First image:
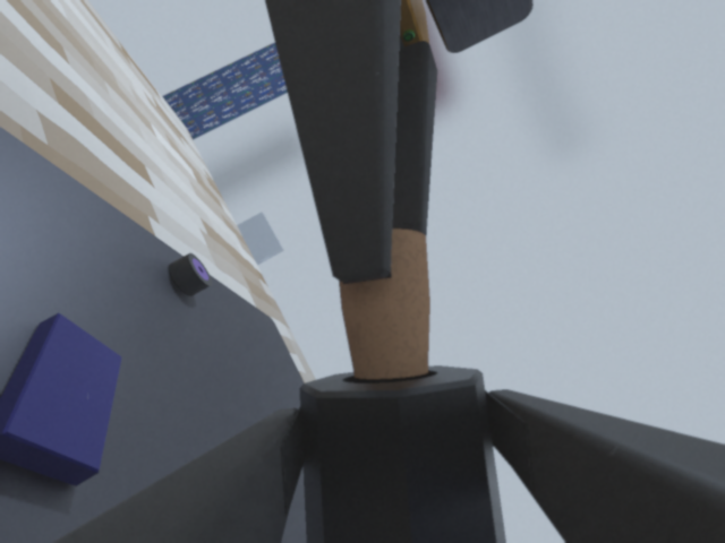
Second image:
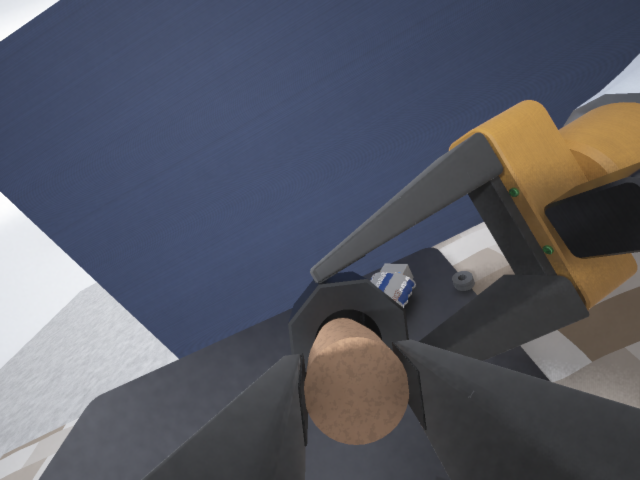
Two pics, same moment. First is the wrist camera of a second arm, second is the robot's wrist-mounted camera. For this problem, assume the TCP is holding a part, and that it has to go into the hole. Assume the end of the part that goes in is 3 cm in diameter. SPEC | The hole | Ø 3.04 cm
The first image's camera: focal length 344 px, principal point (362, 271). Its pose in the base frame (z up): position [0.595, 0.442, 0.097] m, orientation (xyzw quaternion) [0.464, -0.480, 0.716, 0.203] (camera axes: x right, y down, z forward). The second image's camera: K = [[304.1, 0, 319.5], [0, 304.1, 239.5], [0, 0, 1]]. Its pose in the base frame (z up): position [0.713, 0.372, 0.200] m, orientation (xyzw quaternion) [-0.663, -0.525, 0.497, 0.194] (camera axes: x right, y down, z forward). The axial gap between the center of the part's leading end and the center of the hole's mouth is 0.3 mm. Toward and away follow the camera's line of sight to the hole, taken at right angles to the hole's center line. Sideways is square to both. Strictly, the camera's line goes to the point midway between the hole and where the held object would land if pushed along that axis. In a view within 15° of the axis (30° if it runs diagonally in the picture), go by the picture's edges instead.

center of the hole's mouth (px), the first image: (389, 375)
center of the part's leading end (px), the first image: (390, 373)
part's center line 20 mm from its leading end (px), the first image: (386, 312)
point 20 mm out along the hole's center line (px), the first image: (383, 312)
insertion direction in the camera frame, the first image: [0.08, 0.98, -0.18]
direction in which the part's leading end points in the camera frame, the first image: [0.07, 0.98, -0.18]
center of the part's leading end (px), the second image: (342, 345)
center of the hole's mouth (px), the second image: (348, 343)
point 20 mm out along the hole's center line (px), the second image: (355, 359)
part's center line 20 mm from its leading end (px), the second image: (347, 361)
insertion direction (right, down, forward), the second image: [-0.03, 0.03, 1.00]
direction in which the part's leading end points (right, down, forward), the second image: [-0.02, 0.04, 1.00]
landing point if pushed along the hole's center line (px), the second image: (342, 345)
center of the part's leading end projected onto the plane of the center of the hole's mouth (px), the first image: (391, 374)

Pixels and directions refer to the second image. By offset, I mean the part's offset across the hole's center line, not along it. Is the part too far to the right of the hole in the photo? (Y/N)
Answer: N
